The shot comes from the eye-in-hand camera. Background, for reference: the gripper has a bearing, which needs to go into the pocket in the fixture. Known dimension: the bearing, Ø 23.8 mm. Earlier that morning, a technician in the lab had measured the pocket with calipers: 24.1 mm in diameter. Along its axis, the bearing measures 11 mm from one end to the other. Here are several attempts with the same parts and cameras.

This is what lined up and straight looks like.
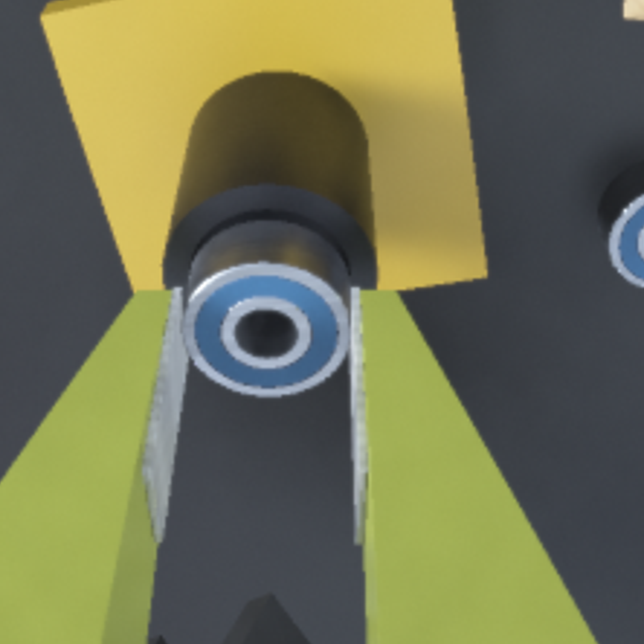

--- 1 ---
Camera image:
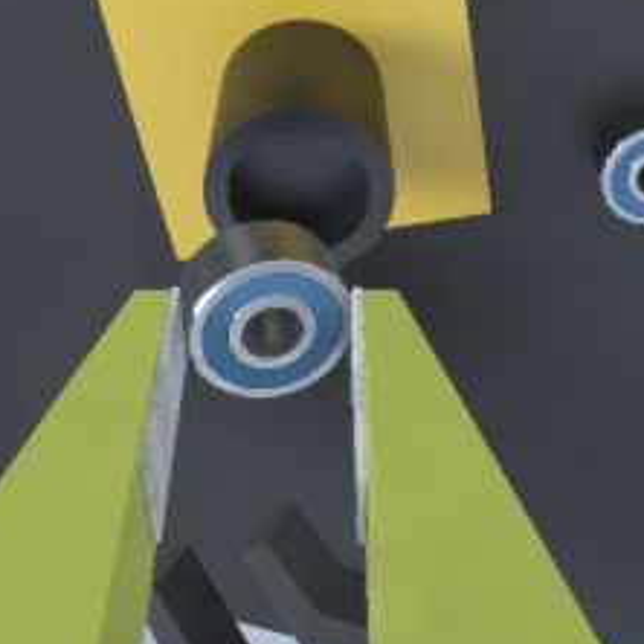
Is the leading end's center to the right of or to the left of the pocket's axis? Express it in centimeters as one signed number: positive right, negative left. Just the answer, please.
-0.56
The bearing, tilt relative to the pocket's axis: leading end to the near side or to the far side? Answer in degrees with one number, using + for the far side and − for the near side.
2
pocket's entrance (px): [298, 194]
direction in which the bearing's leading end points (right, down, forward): [-0.24, -0.56, 0.79]

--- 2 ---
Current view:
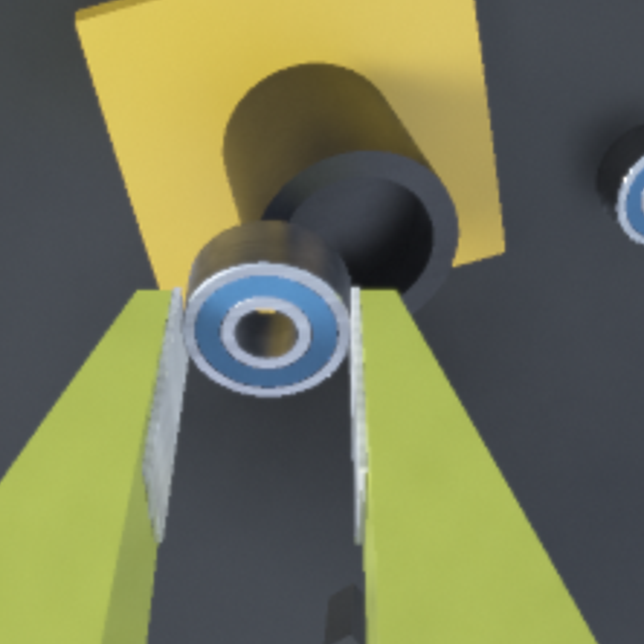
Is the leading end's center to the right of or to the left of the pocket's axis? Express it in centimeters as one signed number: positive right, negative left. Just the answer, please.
-1.45
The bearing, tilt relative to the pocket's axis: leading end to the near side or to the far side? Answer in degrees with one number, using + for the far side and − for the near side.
-1
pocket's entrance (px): [357, 247]
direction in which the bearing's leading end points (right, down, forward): [0.00, -0.59, 0.81]

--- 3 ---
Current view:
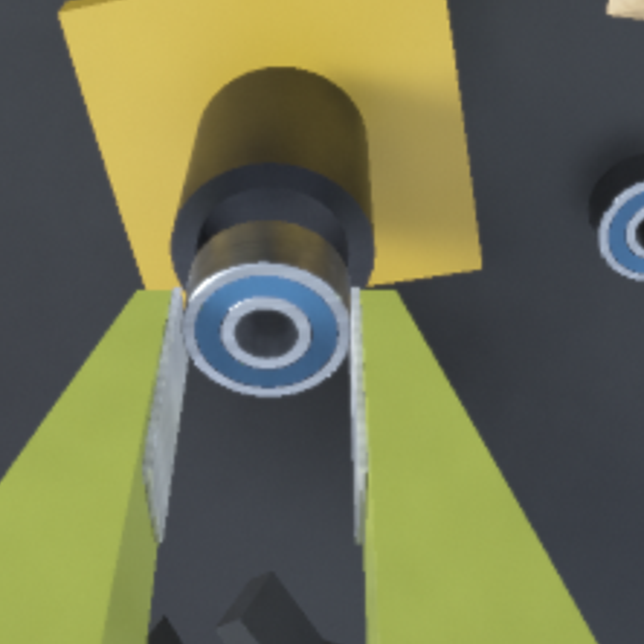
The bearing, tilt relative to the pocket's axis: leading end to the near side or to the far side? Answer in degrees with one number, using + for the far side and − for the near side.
-2
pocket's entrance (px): [272, 254]
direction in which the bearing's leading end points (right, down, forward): [0.00, -0.59, 0.81]

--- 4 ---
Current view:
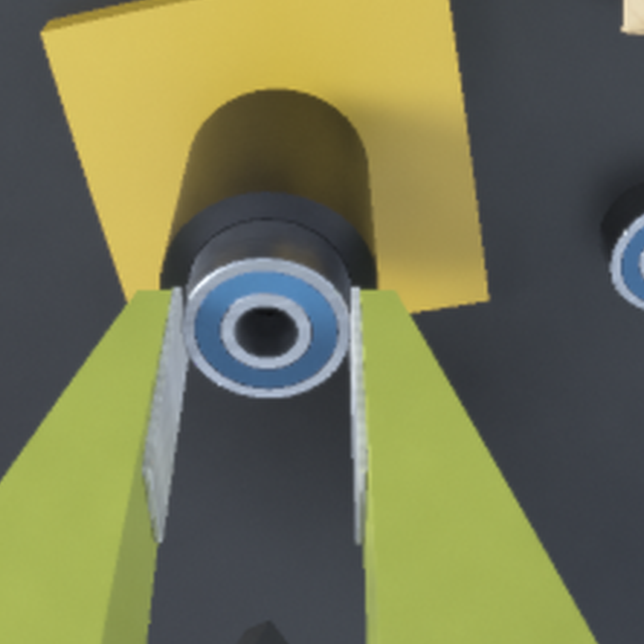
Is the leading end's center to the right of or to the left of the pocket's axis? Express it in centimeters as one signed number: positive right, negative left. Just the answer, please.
0.00
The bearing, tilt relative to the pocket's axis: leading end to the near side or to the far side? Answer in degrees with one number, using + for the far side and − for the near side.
0
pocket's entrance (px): [269, 289]
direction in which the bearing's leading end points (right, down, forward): [0.00, -0.54, 0.84]

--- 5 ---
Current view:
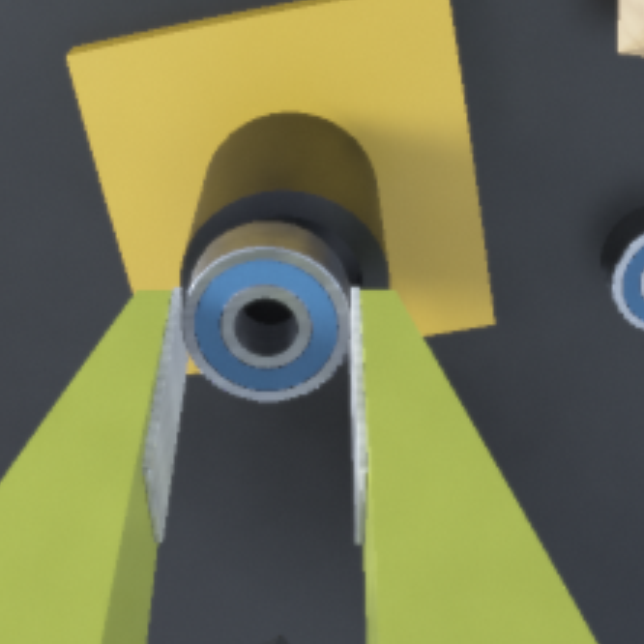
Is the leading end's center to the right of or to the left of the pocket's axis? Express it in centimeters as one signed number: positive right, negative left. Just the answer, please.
-0.21
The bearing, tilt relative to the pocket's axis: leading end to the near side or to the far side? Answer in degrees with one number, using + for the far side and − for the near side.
4
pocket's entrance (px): [284, 288]
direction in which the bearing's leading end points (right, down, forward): [0.01, -0.38, 0.92]

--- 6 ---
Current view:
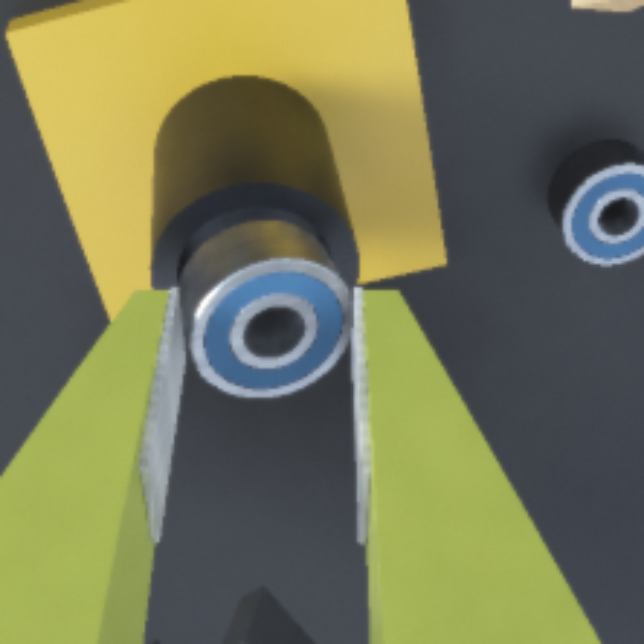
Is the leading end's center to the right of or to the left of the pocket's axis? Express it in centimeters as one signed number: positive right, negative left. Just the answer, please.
-0.03
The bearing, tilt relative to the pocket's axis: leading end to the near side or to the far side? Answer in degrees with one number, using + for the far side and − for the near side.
0
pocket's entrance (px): [255, 274]
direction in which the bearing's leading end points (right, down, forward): [-0.29, -0.54, 0.79]

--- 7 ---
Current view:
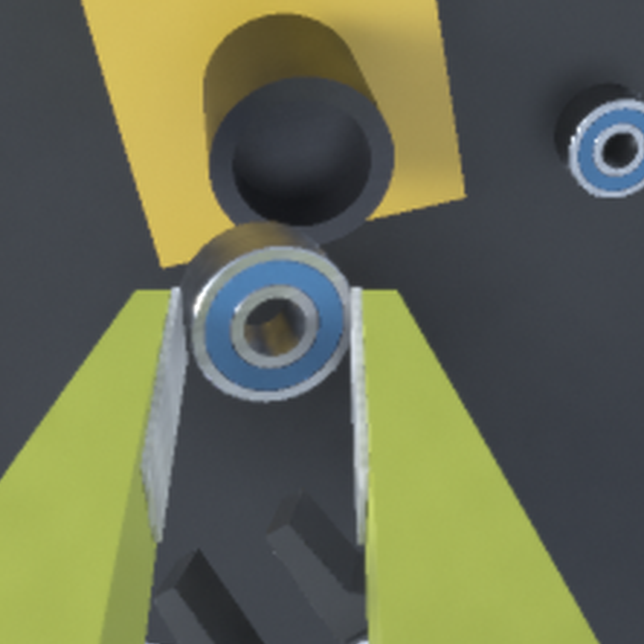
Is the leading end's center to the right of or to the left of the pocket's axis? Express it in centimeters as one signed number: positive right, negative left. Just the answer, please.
-1.13
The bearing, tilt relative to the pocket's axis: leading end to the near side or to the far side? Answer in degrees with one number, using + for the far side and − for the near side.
6
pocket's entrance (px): [302, 165]
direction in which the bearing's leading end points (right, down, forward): [-0.29, -0.38, 0.88]
